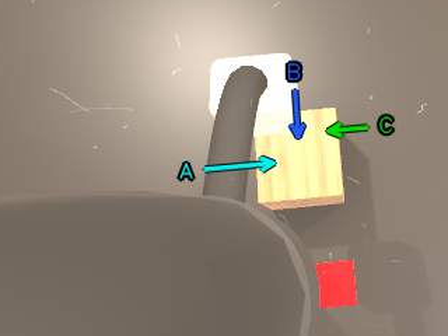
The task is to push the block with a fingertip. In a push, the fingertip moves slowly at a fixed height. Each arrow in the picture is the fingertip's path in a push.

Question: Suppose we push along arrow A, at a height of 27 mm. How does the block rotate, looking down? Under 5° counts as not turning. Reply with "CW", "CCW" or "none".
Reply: none
